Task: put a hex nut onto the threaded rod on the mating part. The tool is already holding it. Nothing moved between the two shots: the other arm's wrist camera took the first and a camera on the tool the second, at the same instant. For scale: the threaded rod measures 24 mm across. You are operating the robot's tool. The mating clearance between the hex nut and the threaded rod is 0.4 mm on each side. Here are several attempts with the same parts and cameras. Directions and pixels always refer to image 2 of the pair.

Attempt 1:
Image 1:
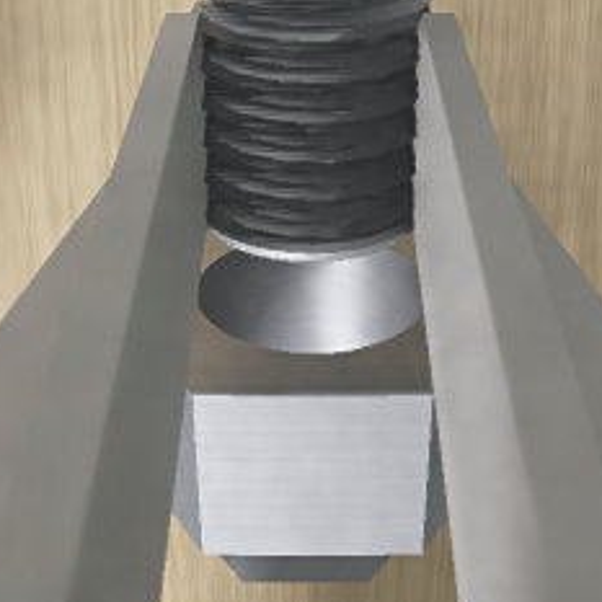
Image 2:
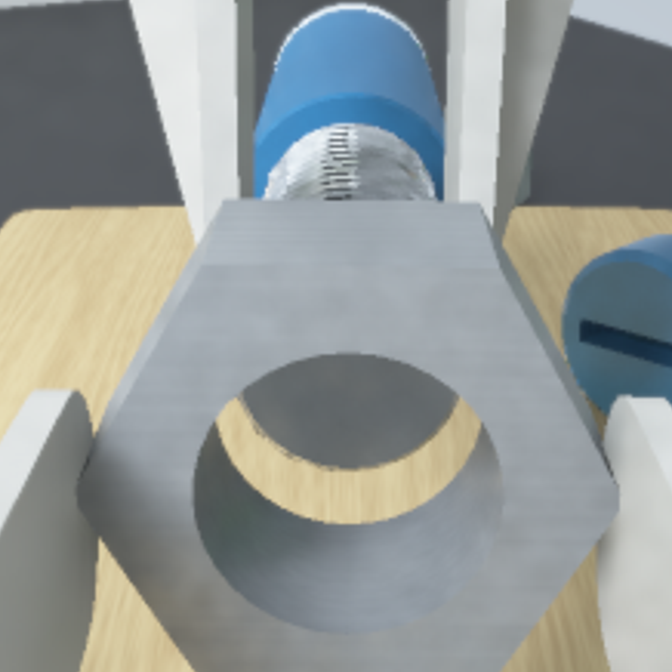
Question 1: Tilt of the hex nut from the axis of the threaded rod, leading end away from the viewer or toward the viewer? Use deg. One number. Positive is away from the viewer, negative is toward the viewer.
0.0
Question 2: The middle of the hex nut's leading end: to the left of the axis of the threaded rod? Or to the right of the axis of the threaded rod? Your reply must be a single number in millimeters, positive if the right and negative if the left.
0
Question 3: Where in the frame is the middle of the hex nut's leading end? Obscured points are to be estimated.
(349, 403)
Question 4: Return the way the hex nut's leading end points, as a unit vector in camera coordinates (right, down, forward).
[0.01, -0.44, 0.90]

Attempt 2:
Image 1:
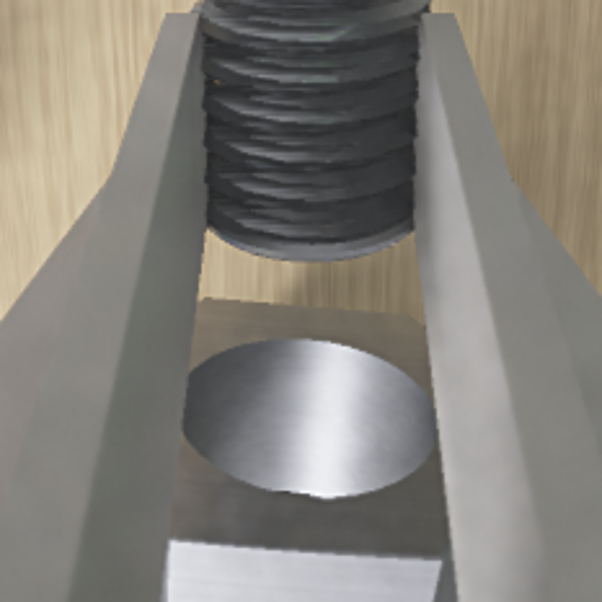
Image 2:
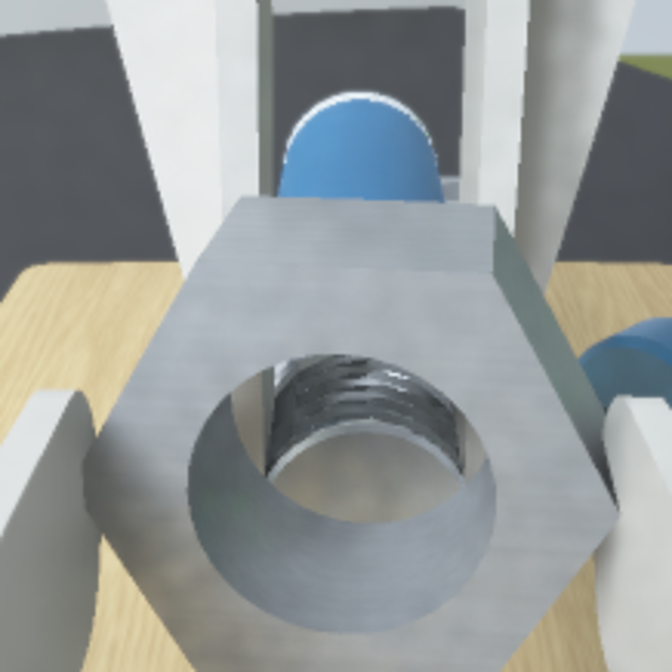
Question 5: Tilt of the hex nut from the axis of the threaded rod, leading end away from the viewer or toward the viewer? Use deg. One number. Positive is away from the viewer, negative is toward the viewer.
-0.3
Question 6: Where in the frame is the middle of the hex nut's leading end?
(364, 402)
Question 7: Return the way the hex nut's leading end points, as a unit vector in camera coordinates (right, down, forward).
[0.11, -0.44, 0.89]
